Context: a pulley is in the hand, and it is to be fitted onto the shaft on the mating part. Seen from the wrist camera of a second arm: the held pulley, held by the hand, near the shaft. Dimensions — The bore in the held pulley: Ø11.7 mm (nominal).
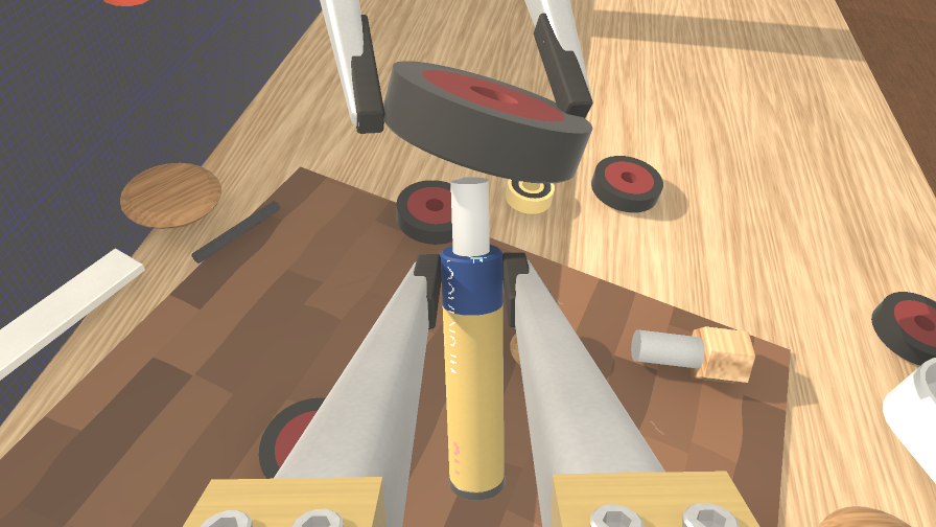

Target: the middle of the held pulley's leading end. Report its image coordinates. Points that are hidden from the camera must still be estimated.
[479, 143]
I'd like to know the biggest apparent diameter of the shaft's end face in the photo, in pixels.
38 px
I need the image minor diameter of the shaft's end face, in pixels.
7 px
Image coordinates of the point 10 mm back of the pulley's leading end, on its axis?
[491, 102]
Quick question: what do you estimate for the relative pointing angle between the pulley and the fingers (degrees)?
57.5 deg
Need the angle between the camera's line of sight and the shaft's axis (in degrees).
79.4 deg
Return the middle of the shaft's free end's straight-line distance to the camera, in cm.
15.3 cm
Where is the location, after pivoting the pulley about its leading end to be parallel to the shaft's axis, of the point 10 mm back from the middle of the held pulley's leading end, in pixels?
[478, 100]
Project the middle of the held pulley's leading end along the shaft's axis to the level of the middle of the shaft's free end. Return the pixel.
[479, 180]
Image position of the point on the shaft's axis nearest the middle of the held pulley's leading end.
[468, 143]
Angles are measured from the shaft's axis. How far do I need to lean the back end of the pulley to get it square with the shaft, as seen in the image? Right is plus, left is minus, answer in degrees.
-18.0°
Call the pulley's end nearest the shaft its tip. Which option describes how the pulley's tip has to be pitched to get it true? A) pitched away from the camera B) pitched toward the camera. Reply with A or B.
B
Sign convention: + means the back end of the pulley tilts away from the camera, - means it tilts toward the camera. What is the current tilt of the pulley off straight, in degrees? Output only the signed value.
-7.3
